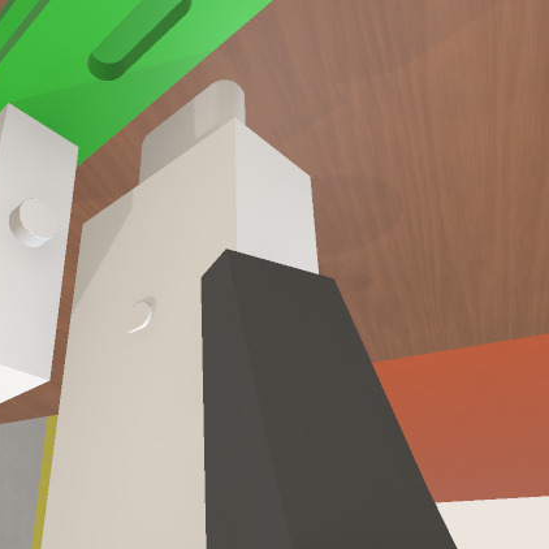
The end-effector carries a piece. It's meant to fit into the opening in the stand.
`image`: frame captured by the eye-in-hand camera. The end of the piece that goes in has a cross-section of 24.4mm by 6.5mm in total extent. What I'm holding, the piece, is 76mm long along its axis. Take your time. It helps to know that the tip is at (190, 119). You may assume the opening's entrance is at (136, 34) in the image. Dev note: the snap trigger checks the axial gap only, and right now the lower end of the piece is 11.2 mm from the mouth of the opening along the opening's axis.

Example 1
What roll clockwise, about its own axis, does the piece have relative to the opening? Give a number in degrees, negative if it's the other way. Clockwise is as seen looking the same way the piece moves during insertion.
-1
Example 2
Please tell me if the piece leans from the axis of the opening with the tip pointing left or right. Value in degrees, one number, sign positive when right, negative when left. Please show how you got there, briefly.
Tip at (190, 119)
50 mm back along its center line: (182, 369)
If it were straight, that would be at (191, 363)
The difference has a component of 8.6 px left
At about 6.78 px/mm, that's 8.6 / 6.78 = 1.3 mm
Its back end leans asin(1.3 / 50) = 1° that way, so its tip points right
Final answer: +1
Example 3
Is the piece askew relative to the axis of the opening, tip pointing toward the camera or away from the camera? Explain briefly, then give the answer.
Tip at (190, 119)
50 mm back along its center line: (182, 369)
If it were straight, that would be at (191, 363)
The difference has a component of 6.7 px away from the camera
At about 2.69 px/mm, that's 6.7 / 2.69 = 2.5 mm
Its back end leans asin(2.5 / 50) = 3° that way, so its tip points toward the camera
Final answer: Toward
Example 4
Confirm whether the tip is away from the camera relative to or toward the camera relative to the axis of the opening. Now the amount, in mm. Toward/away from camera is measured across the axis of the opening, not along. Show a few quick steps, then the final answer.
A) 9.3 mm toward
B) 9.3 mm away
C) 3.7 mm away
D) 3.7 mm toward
Tip at (190, 119), opening at (136, 34)
Gap along the axis ≈ 11.2 mm
Pushed straight in, it lands at (189, 78)
Its miss has a component of 42.7 px away from the camera
Scale that way ≈ 4.59 px/mm
Offset = 42.7 / 4.59 = 9.3 mm
Final answer: B
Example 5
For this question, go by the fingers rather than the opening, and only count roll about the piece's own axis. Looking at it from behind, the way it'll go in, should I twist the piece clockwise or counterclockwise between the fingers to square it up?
counterclockwise
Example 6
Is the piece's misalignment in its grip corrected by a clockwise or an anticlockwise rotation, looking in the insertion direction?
Anticlockwise
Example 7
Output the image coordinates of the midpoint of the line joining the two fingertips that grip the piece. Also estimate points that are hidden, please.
(178, 357)
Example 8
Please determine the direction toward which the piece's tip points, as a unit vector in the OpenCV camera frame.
[0.05, -0.90, 0.44]
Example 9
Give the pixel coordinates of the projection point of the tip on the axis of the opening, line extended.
(133, 75)
